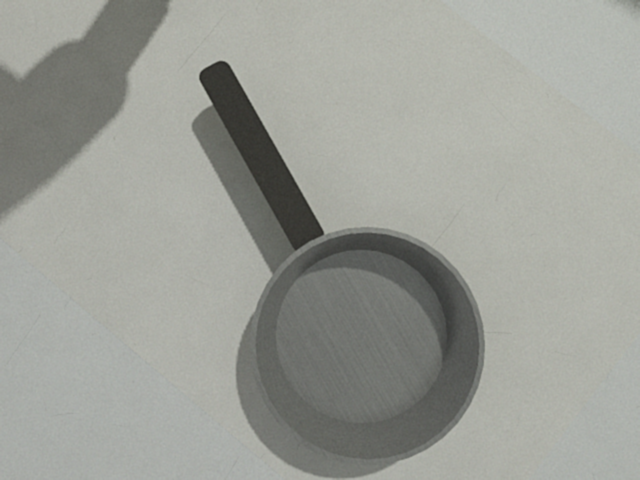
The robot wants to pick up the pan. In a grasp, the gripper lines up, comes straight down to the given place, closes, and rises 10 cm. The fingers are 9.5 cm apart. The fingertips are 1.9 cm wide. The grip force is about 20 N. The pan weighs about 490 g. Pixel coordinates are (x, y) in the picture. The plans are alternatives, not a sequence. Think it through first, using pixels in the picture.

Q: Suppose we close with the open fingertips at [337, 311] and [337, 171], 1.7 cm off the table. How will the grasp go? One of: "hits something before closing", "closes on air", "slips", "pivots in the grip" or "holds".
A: Way in: clear.
The fingers overlap it by 2.9 cm from their tips.
Width at the pads: 1.5 cm
Once gripped, the pads press on it about 15° from head-on.
Weight: about 490 g
Center of mass: [355, 324], 5.8 cm horizontally from the middle of where it's gripped
That's more twist than the pads can resist.
Answer: pivots in the grip

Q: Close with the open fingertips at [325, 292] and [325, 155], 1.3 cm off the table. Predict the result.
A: Way in: clear.
The fingers overlap it by 3.3 cm from their tips.
Width at the pads: 3.3 cm
Once gripped, the pads press on it about 15° from head-on.
Weight: about 490 g
Center of mass: [355, 324], 5.9 cm horizontally from the middle of where it's gripped
That's more twist than the pads can resist.
Answer: It swings in the fingers, since they grip too far from its center of mass.
